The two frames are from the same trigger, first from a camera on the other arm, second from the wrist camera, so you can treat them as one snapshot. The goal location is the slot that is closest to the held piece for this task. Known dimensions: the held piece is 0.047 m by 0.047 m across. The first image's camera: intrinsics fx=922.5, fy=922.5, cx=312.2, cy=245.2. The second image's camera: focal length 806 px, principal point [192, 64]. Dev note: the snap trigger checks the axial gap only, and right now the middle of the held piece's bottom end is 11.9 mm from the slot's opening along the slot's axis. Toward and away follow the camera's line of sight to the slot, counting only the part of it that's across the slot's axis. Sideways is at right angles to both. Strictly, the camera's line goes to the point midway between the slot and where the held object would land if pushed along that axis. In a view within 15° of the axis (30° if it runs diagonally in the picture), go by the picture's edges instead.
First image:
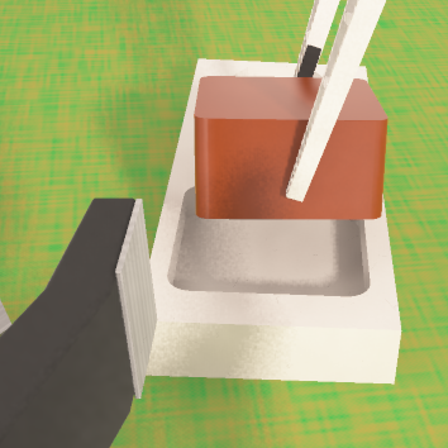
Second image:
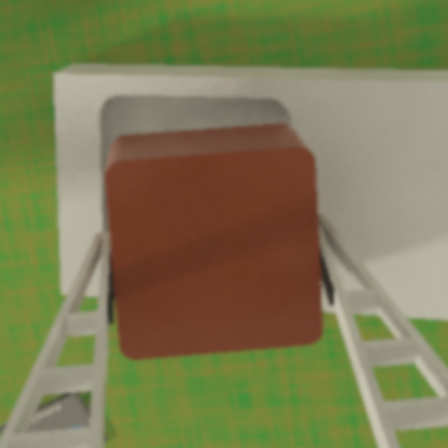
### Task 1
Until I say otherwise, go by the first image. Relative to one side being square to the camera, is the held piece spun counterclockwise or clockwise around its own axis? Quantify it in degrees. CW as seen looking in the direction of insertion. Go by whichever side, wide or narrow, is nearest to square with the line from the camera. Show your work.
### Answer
Across its leading end, its midline runs from [198, 188] to [371, 189]
Square to the camera, that would run from [198, 186] to [371, 190]
So it's rolled about 3° counterclockwise
So: counterclockwise, 3°

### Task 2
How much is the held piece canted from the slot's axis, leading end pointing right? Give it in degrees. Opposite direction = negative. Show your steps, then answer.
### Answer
Leading end at [285, 188]
20 mm back along its center line: [287, 116]
If it were straight, that would be at [288, 122]
The difference has a component of 1.3 px left
At about 3.83 px/mm, that's 1.3 / 3.83 = 0.3 mm
Its tail end leans asin(0.3 / 20) = 1° that way, so its leading end points right
So: 1

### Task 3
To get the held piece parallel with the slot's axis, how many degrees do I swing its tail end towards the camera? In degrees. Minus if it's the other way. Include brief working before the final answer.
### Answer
If it were straight, the held piece would be seen about 59° from end-on
It's seen about 71° from end-on
Its tail end leans 71 - 59 = 12° farther from the camera, so its leading end points closer to the camera
So: 12

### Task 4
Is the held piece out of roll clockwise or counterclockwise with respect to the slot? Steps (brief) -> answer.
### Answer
Across its leading end, its midline runs from [198, 188] to [371, 189]
Matched to the slot, that would run from [198, 186] to [371, 190]
So it's rolled about 3° counterclockwise
So: counterclockwise

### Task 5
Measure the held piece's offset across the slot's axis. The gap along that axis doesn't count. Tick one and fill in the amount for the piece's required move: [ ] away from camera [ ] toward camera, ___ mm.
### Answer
Toward camera, 5.7 mm

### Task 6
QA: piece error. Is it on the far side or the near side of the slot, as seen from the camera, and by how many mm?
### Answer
Far side, 5.7 mm
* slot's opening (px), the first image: [271, 236]
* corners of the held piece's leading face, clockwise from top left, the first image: [201, 161], [360, 163], [383, 219], [194, 219]
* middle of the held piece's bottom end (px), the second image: [208, 218]
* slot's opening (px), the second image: [194, 190]
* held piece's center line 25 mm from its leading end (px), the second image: [216, 254]
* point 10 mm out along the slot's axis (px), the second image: [188, 202]
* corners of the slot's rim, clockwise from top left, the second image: [98, 93], [291, 98], [289, 286], [103, 275]
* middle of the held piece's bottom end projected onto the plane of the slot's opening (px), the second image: [215, 203]
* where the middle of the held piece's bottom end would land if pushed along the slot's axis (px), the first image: [284, 225]
